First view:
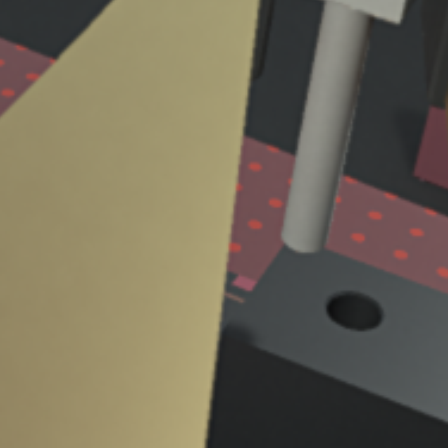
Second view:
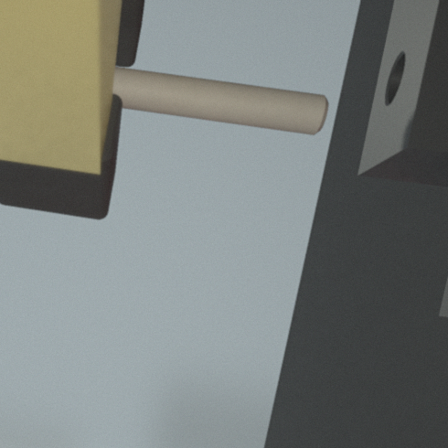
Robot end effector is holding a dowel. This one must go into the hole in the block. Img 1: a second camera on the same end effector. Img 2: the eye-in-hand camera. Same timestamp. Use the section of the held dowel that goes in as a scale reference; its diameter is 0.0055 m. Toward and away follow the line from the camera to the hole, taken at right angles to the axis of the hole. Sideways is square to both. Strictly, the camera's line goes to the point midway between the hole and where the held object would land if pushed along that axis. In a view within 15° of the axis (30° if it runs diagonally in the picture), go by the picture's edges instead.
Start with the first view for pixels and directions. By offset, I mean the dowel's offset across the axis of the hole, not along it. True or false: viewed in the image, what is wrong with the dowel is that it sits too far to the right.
False

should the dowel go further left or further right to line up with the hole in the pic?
further right
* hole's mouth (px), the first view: [354, 310]
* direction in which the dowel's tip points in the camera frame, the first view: [-0.17, 0.87, 0.46]
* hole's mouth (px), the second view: [394, 79]

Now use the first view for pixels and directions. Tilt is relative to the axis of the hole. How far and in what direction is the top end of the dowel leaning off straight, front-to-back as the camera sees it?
4° toward the camera

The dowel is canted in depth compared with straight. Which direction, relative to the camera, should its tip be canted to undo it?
Toward the camera
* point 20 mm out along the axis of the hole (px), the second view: [254, 64]
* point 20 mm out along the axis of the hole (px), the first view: [387, 172]

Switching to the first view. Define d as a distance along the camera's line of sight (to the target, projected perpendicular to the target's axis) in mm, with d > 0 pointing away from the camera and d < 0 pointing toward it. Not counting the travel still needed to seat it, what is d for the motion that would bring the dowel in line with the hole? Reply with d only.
1.9

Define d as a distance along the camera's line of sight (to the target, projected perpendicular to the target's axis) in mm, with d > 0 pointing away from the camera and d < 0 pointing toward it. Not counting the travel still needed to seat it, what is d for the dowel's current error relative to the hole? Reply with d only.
-1.9
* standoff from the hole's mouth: 0.94 cm
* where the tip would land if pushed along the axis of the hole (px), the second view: [391, 123]
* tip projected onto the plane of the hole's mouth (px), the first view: [289, 305]
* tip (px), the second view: [323, 115]
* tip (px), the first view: [303, 241]
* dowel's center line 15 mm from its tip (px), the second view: [218, 101]

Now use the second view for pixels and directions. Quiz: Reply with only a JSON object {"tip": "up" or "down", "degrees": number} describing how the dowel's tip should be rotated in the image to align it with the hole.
{"tip": "up", "degrees": 2}
